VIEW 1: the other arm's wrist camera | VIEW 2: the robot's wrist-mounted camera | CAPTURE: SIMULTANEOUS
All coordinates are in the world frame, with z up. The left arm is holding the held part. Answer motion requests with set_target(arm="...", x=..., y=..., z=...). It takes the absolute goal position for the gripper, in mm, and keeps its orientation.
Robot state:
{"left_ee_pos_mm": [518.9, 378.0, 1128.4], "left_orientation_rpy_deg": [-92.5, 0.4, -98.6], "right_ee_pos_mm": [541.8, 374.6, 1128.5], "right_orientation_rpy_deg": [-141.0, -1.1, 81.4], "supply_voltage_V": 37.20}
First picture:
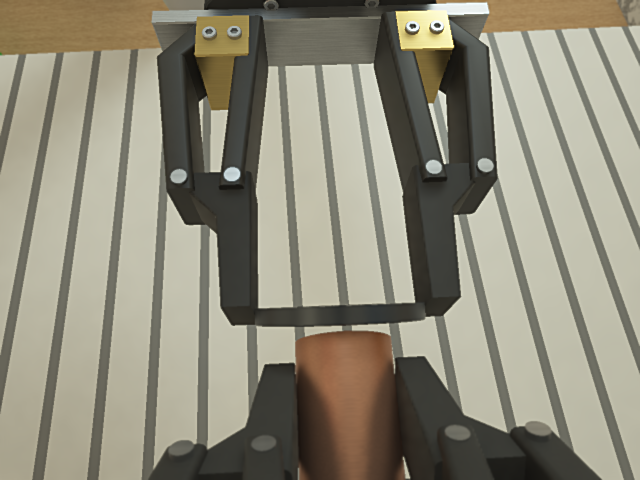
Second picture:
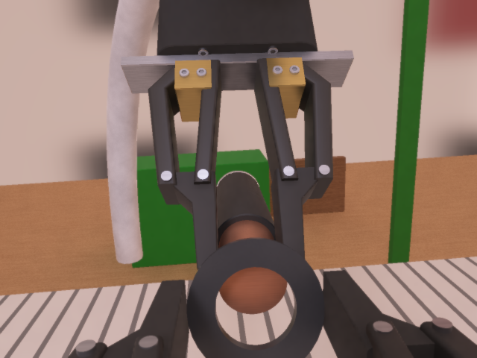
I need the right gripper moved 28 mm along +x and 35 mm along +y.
set_target(arm="right", x=569.8, y=409.6, z=1128.5)
